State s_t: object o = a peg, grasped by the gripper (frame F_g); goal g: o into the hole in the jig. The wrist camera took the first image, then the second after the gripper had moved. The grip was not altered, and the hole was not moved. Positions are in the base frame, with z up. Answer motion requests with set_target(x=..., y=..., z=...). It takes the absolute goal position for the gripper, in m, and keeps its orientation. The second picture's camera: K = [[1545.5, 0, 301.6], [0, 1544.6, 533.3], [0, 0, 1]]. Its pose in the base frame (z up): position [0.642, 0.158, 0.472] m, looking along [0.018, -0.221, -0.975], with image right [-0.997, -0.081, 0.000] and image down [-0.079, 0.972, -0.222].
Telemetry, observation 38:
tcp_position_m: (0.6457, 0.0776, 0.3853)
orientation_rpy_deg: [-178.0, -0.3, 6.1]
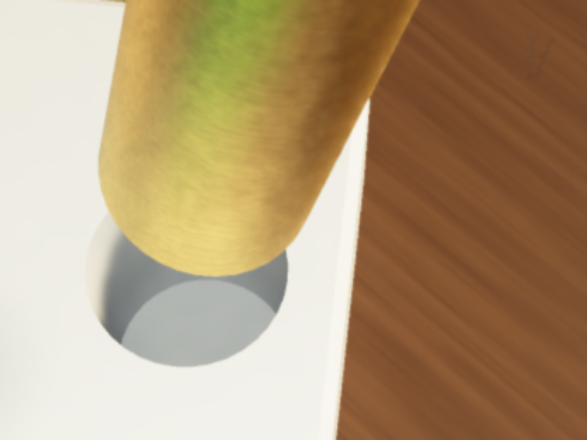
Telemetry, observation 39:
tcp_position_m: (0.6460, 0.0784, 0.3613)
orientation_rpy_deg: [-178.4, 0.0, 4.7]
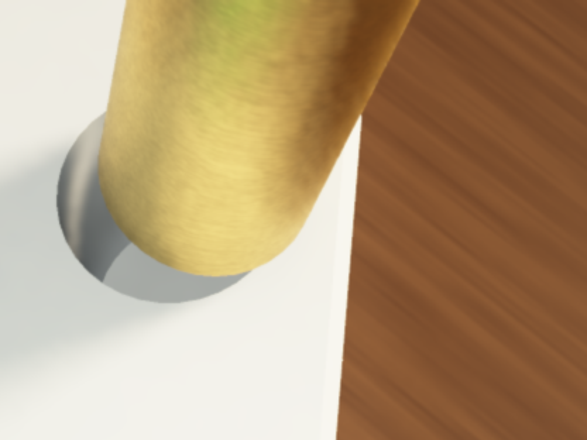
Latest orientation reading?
[-178.4, 0.0, 4.7]
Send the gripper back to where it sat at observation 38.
set_target(x=0.6457, y=0.0776, z=0.3853)
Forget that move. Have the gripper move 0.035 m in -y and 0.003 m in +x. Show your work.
Now at (0.6460, 0.0784, 0.3613)
Move by (0.0030, -0.0350, 0.0000)
x: 0.6460 + 0.0030 = 0.6490
y: 0.0784 - 0.0350 = 0.0434
z: 0.3613 + 0.0000 = 0.3613
Final answer: set_target(x=0.6490, y=0.0434, z=0.3613)
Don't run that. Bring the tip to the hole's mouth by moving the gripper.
set_target(x=0.6503, y=0.0791, z=0.3581)
